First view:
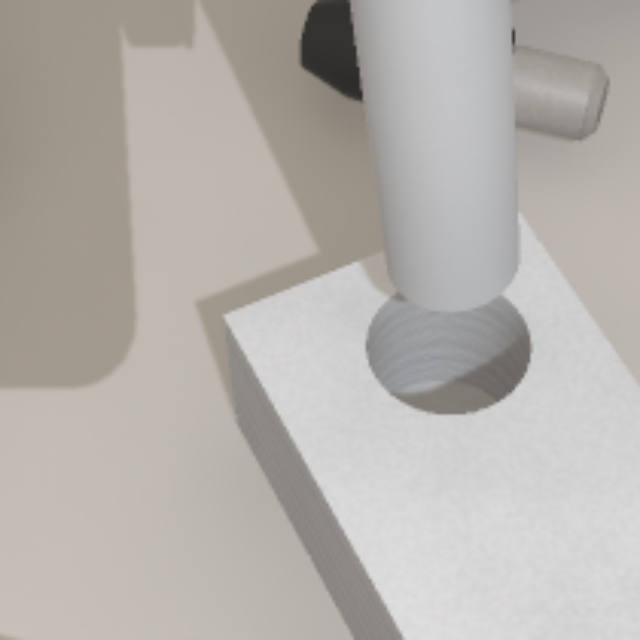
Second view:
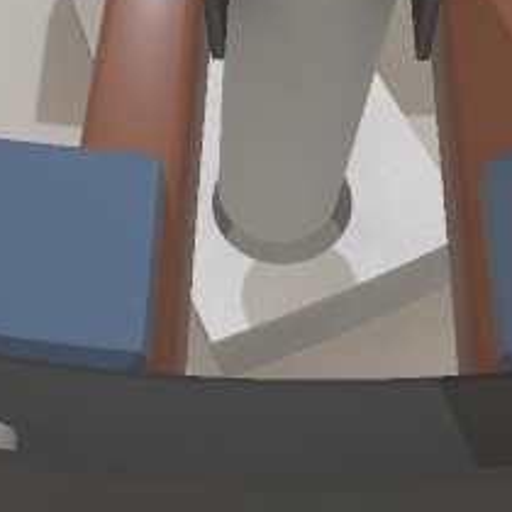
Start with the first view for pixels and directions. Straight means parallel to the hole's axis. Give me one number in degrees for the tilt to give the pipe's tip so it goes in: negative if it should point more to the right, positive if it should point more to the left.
+5°

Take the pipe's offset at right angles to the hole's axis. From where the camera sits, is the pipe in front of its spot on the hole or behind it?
behind

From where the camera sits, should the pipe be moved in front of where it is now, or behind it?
in front
